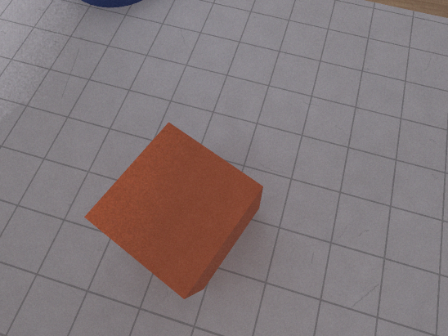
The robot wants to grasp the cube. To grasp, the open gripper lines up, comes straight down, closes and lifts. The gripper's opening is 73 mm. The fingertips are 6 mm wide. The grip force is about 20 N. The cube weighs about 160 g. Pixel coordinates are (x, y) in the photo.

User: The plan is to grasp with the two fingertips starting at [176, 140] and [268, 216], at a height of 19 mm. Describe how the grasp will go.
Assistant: It's held firmly, and lifts cleanly.
